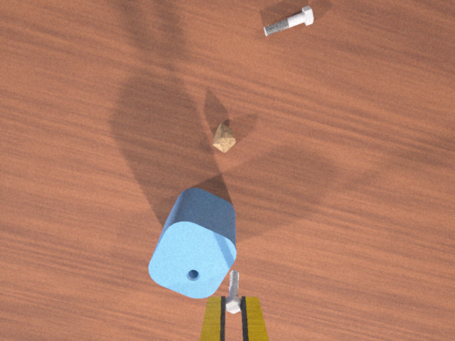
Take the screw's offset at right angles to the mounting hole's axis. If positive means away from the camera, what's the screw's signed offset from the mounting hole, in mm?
-5 mm

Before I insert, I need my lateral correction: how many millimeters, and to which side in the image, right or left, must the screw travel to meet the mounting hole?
23 mm, left

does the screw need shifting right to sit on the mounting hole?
no
